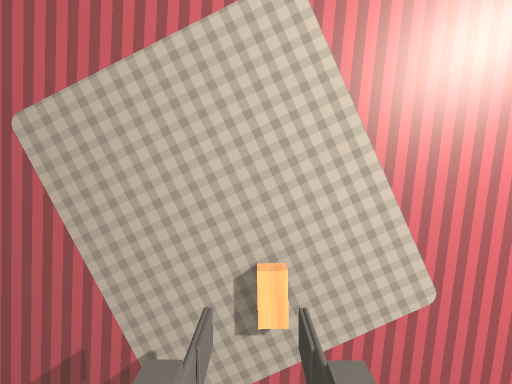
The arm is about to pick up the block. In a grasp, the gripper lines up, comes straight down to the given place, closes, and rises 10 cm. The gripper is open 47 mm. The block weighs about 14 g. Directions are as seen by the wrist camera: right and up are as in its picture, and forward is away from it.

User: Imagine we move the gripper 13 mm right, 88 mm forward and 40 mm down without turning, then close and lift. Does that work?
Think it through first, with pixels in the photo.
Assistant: Open fingertips: (243, 323) and (298, 323)
Their height above the table: 9 mm
Way in: clear.
The fingers overlap it by 10 mm from their tips.
Width at the pads: 24 mm
Once gripped, the pads press on it head-on.
Weight: about 14 g
Center of mass: (272, 295), 21 mm horizontally from the middle of where it's gripped
The pads can hold that.
Answer: Yes
